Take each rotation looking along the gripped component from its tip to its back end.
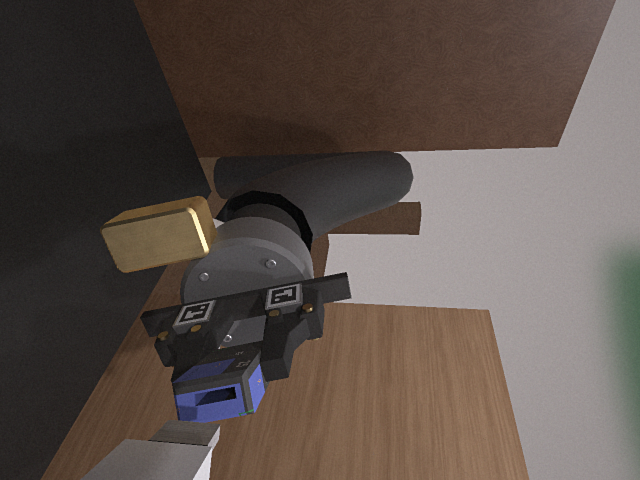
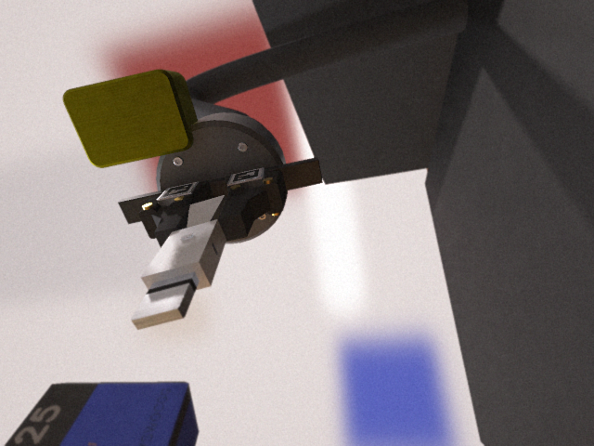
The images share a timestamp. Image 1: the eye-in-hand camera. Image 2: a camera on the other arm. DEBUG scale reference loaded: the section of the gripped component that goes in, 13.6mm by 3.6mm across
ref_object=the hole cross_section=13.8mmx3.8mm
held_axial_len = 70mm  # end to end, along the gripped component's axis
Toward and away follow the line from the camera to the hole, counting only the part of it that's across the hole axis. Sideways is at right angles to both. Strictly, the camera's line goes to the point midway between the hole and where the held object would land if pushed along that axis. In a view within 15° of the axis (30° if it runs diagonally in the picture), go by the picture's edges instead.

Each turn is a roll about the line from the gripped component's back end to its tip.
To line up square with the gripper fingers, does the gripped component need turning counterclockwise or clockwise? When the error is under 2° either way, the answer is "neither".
clockwise
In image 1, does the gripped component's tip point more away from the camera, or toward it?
away
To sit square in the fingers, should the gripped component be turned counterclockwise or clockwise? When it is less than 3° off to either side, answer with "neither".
clockwise
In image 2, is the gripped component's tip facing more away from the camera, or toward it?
toward
